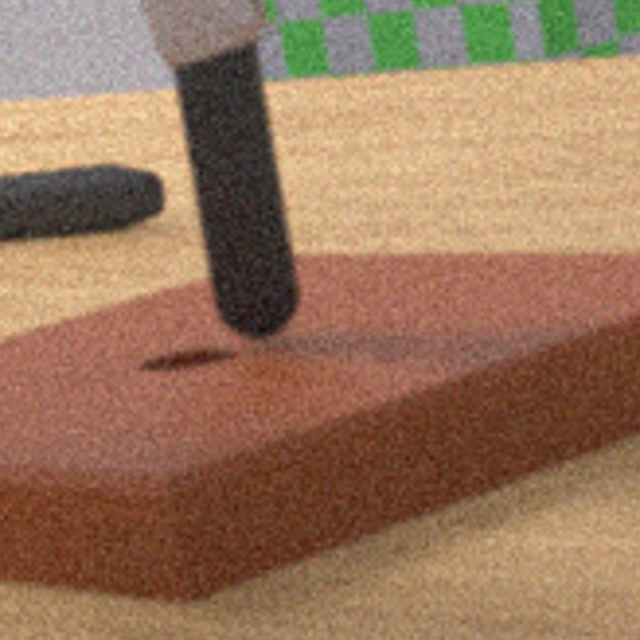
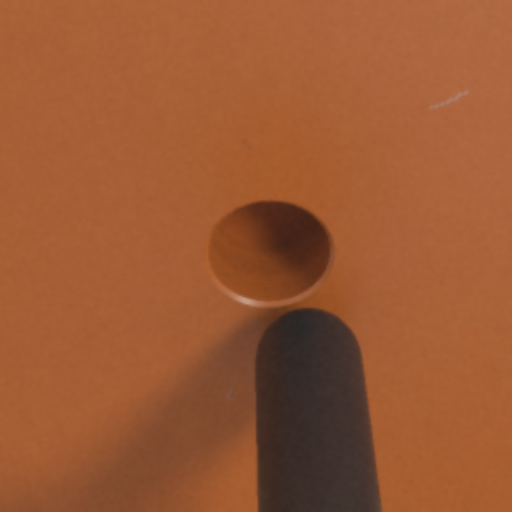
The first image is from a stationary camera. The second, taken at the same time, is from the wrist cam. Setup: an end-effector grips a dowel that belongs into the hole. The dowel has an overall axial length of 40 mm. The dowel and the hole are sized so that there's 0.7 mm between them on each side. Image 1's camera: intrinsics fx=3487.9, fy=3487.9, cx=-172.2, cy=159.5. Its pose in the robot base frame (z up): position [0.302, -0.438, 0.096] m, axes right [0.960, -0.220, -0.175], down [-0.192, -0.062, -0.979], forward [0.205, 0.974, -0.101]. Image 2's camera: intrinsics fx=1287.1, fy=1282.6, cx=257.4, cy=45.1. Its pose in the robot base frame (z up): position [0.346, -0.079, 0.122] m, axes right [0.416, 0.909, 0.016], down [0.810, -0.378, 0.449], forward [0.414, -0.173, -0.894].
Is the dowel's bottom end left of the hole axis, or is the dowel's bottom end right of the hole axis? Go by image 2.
right
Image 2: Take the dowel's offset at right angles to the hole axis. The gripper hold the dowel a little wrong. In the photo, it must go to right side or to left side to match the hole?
Left side
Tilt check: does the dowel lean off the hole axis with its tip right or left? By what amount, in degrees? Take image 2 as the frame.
0°
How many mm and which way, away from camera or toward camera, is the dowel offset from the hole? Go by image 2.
7.5 mm away from the camera.
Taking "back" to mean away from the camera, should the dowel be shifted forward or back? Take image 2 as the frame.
forward
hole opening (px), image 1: x=190, y=358
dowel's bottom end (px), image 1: x=263, y=337
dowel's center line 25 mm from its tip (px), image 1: x=221, y=96
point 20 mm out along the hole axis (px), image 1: x=157, y=165
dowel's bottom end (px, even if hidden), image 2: x=306, y=328
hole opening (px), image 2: x=269, y=254
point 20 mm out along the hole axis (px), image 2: x=276, y=425
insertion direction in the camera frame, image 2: [-0.02, -0.45, 0.89]
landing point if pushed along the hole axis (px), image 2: x=305, y=324
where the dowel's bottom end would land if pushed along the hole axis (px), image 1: x=264, y=342
